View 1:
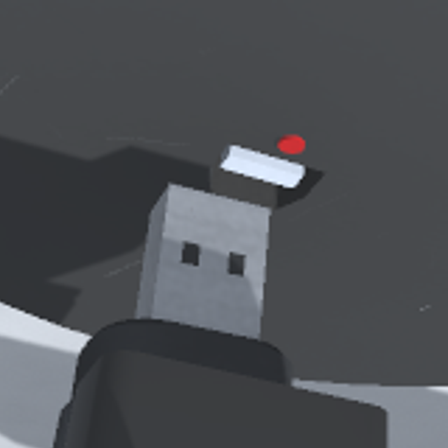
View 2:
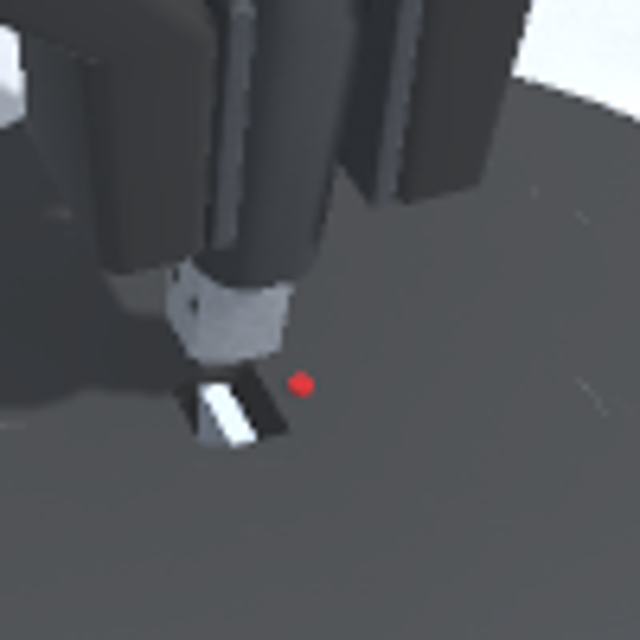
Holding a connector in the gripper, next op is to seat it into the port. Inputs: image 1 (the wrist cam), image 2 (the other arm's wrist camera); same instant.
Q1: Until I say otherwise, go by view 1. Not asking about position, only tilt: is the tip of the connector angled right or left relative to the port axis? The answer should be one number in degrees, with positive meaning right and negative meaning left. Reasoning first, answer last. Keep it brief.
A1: Tip at [204, 216]
10 mm back along its center line: [190, 333]
If it were straight, that would be at [184, 335]
The difference has a component of 5.8 px right
At about 13.89 px/mm, that's 5.8 / 13.89 = 0.4 mm
Its back end leans asin(0.4 / 10) = 2° that way, so its tip points left
Final answer: -2

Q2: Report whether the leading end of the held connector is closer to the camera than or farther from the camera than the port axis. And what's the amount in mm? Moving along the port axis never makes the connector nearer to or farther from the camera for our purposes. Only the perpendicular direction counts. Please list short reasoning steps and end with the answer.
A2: View 1: tip at [204, 216], port at [260, 180]
View 2: tip at [217, 327], port at [228, 406]
Let g be the gap along the axis, d the offset away from view 1's camera, and s the offset to the right in view 1
s ≈ -3.9 mm
In view 1 it looks 3.3 mm out along the axis: 0.86 g + 0.51 d + 0.01 s = 3.3
In view 2 it looks 6.3 mm out along the axis: 0.66 g - 0.52 d - 0.54 s = 6.3
Solving: g = 4.9 mm, d = -1.8 mm
Final answer: closer, 1.8 mm

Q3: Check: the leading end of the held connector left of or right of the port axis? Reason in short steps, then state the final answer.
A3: Tip at [204, 216], port at [260, 180]
Gap along the axis ≈ 5.0 mm
Pushed straight in, it lands at [213, 162]
Its miss has a component of 49.3 px left
Scale that way ≈ 12.57 px/mm
Offset = 49.3 / 12.57 = 3.9 mm
Final answer: left
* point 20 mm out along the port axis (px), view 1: [227, 415]
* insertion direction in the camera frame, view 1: [0.00, -0.79, 0.61]
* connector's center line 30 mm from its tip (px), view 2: [264, 57]
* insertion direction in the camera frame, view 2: [0.04, 0.78, 0.63]
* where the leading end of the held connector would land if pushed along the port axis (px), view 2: [214, 368]
